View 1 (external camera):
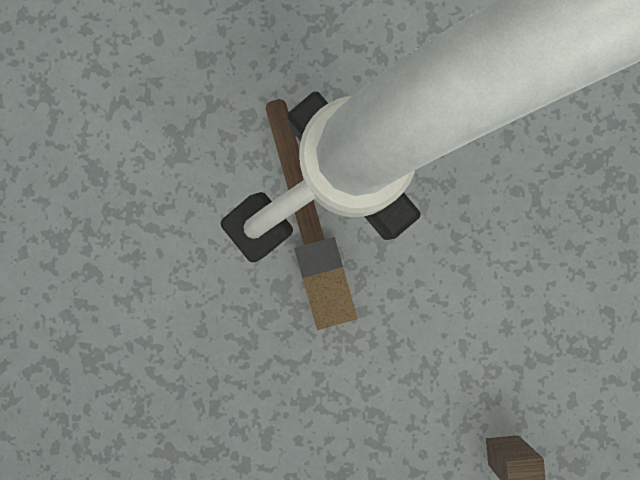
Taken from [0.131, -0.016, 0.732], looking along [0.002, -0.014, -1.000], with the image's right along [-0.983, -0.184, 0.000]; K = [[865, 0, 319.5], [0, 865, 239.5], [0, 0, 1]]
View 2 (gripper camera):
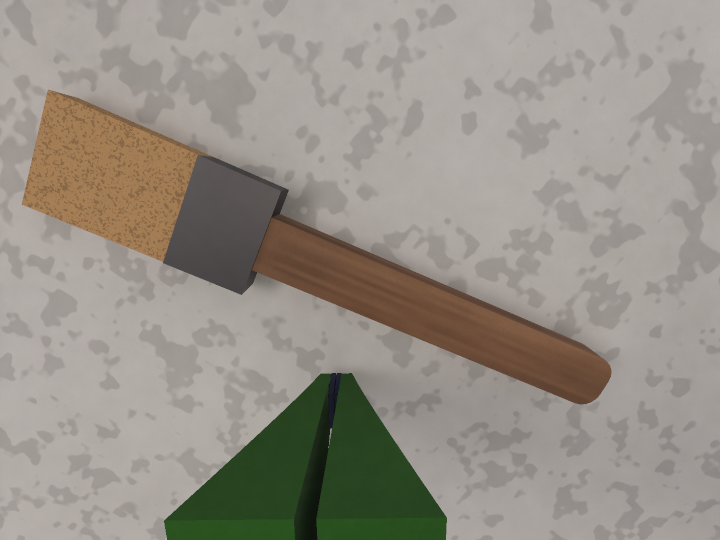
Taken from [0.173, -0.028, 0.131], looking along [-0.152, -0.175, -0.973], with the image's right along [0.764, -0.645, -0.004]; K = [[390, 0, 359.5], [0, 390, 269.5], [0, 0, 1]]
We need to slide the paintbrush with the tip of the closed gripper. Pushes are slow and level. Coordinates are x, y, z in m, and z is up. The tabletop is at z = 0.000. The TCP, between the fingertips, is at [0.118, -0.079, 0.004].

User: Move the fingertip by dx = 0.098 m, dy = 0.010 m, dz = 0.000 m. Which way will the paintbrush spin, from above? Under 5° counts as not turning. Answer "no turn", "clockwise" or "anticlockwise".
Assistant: anticlockwise
